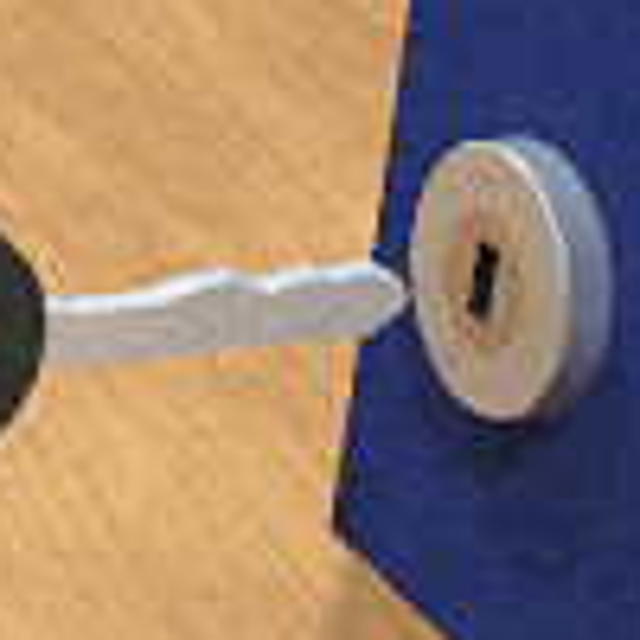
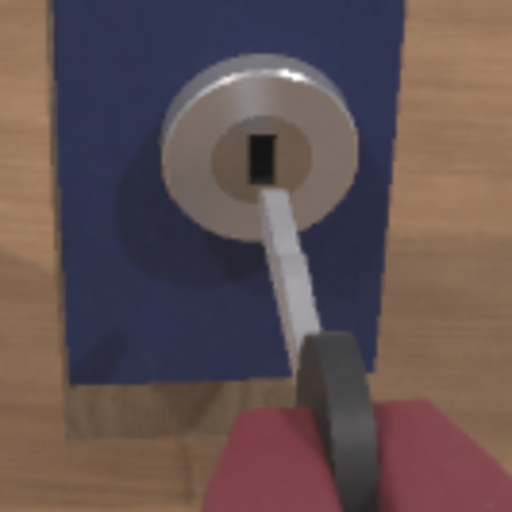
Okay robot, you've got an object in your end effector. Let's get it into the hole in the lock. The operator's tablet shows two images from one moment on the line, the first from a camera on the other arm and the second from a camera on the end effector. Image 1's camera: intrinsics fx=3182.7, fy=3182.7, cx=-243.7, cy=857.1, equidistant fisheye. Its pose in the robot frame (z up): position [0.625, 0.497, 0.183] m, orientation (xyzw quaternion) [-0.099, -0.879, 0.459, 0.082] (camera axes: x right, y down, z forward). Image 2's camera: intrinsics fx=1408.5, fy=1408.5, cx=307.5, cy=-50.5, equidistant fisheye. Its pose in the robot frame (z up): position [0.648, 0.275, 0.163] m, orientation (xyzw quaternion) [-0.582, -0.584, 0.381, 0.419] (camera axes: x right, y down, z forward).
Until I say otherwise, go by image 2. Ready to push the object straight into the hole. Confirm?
Yes. It's lined up and straight, so slide it straight in.
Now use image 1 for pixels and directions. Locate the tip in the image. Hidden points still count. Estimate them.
(398, 290)
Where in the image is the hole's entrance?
(483, 281)
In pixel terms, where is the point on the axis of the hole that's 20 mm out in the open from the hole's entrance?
(281, 301)
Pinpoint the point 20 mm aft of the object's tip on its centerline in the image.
(189, 312)
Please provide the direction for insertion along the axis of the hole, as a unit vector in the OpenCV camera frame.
[0.93, -0.16, 0.33]
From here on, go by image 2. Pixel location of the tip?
(271, 197)
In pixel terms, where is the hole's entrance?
(261, 160)
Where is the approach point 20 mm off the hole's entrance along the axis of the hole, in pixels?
(283, 251)
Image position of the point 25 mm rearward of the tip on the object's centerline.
(302, 326)
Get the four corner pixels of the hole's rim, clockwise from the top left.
(249, 135), (276, 134), (274, 184), (247, 185)
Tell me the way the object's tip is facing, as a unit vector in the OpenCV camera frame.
[-0.15, -0.36, 0.92]
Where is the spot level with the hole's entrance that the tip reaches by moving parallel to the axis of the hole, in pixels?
(262, 160)
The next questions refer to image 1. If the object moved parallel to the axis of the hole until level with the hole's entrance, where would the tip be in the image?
(484, 282)
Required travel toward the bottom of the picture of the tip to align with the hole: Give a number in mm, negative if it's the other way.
-0.1
